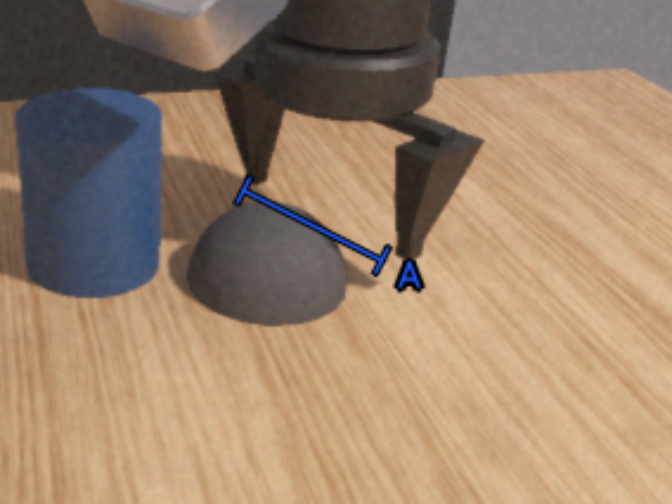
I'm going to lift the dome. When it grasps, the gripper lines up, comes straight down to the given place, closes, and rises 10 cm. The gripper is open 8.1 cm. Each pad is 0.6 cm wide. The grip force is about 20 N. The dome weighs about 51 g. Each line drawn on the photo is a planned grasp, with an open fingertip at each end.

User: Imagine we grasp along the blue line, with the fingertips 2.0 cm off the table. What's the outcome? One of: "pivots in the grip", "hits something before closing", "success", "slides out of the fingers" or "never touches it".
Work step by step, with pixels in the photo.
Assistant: Open fingertips: (243, 190) and (381, 260)
Way in: clear.
The fingers overlap it by 0.7 cm from their tips.
They meet a corner or a slope.
That's too steep for friction to hold.
Answer: slides out of the fingers
